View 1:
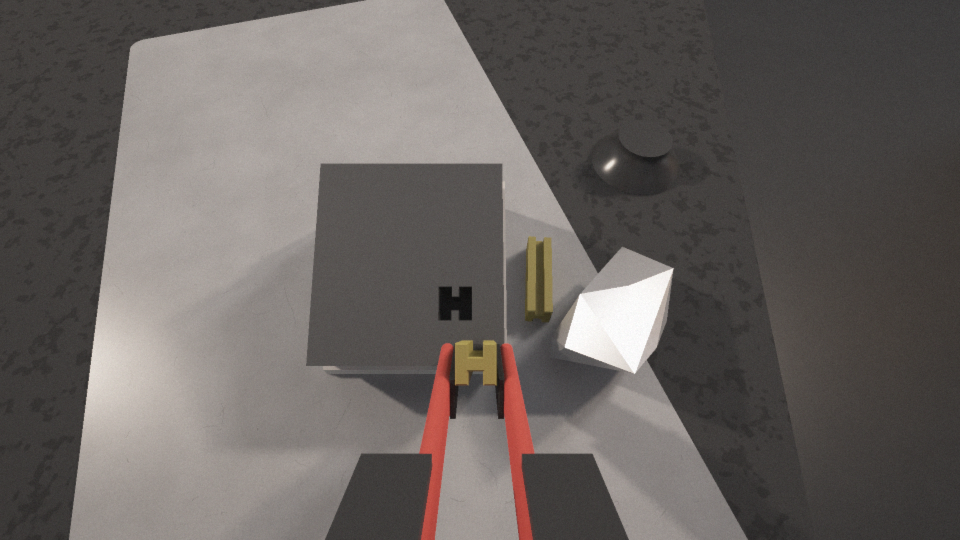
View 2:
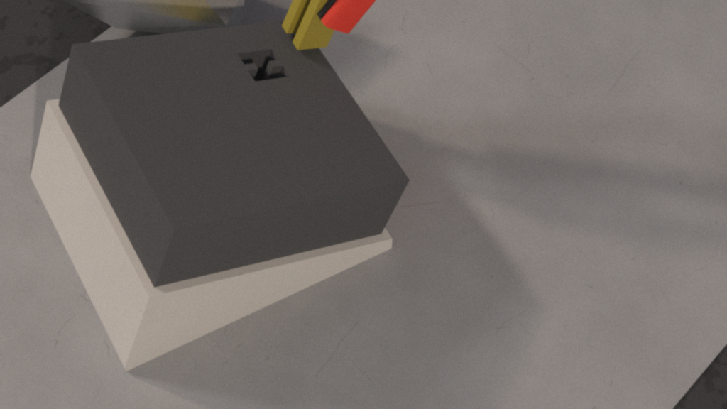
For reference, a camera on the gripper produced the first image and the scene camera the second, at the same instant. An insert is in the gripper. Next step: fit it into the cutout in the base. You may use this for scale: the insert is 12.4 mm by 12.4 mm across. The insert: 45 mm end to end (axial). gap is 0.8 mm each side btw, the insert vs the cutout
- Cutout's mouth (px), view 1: x=455, y=303
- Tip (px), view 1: x=478, y=355
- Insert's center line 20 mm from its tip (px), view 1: x=477, y=359
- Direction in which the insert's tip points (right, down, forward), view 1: [0.02, 0.15, 0.99]
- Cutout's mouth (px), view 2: x=263, y=64
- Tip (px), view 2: x=303, y=37
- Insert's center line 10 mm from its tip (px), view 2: x=313, y=16
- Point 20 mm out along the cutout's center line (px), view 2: x=279, y=21
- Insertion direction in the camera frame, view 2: [-0.33, 0.65, 0.68]
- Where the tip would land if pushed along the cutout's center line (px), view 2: x=302, y=39
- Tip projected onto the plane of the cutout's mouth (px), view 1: x=478, y=355

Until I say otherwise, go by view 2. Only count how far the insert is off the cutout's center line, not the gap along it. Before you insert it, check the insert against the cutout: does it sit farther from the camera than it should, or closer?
Farther

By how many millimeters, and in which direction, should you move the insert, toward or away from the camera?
21.3 mm toward the camera

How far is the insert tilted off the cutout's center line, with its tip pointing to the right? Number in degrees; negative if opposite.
-2.2

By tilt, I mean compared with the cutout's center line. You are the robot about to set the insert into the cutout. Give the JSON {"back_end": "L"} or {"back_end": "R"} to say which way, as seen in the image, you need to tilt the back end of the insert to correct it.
{"back_end": "L"}

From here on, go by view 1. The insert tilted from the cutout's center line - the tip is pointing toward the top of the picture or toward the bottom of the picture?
Up
